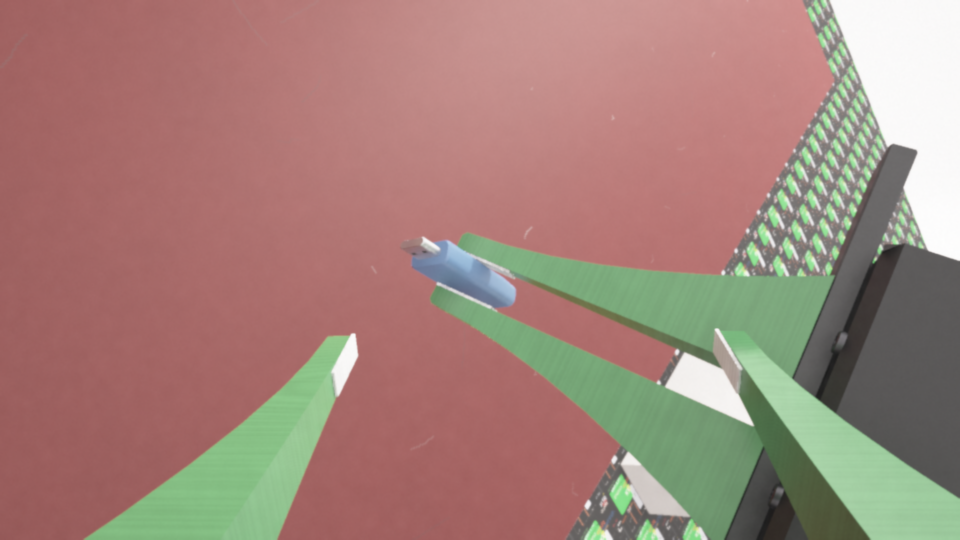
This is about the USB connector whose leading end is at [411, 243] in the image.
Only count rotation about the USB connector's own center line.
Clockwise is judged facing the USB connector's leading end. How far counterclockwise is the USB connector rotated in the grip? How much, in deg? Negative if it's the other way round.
23
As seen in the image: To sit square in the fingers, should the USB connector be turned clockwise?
yes
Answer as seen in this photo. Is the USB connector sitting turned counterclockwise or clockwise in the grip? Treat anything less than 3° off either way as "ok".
counterclockwise
